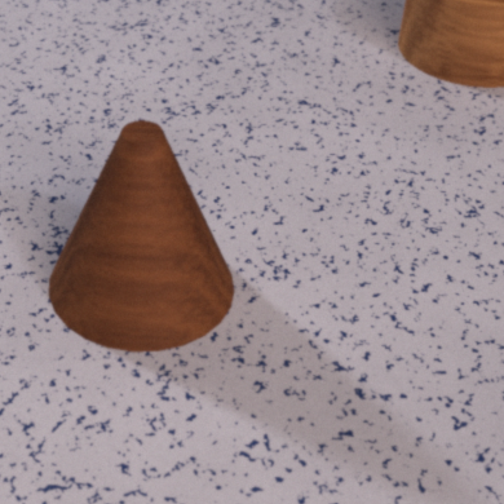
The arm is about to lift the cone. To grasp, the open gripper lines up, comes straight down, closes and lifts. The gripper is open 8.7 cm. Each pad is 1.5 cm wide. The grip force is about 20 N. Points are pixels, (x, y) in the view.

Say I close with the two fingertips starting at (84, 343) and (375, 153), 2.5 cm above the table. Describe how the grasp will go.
The fingers miss it, and close on air.
